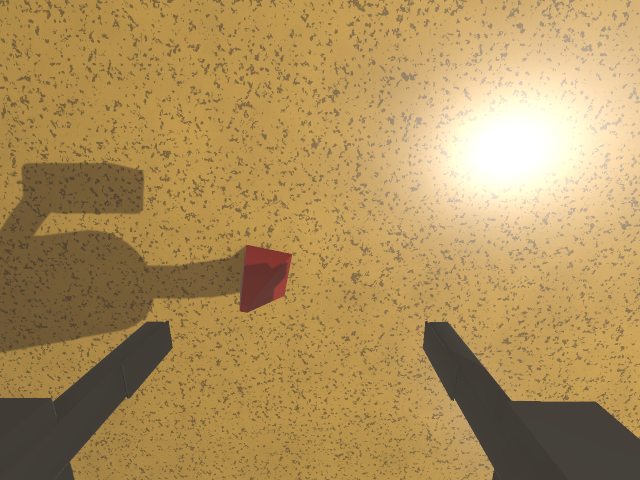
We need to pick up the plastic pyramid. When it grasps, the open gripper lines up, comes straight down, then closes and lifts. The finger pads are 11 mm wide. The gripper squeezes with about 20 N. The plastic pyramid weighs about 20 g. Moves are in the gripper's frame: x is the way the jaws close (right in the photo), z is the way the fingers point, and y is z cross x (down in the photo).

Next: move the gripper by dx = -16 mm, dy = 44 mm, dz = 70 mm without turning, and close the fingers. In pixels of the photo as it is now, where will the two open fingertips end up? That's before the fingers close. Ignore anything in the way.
(214, 332) and (353, 332)

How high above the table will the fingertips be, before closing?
31 mm

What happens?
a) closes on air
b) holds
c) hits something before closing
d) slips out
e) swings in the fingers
a
